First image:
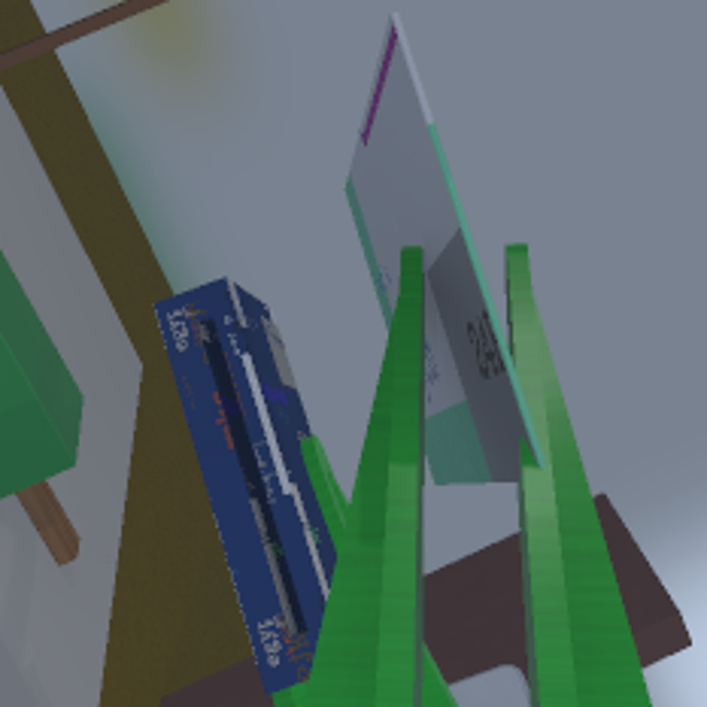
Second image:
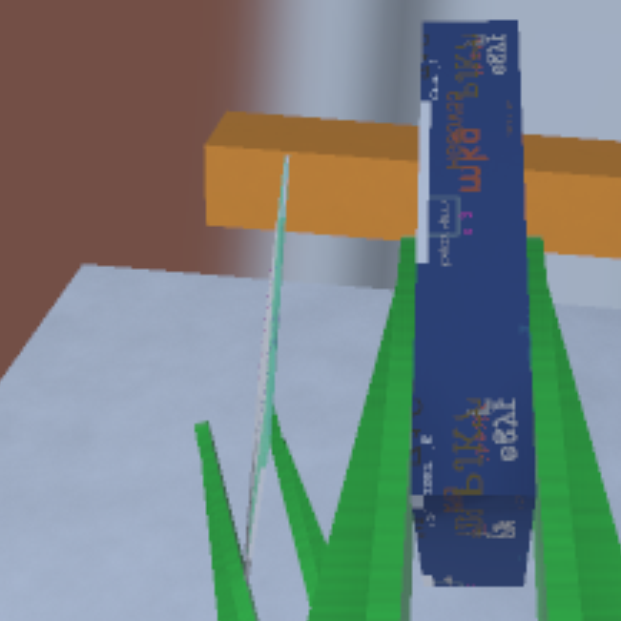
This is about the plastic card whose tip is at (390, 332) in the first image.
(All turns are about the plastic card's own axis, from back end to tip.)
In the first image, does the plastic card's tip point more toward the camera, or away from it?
away
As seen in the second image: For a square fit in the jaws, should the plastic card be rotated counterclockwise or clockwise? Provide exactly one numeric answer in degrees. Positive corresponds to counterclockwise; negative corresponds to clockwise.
17
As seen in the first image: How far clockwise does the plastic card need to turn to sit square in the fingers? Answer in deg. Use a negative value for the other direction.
17
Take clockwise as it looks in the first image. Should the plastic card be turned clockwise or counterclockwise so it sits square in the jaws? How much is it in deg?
clockwise, 17 degrees
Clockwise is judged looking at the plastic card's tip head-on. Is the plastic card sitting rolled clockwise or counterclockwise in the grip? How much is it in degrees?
clockwise, 17 degrees
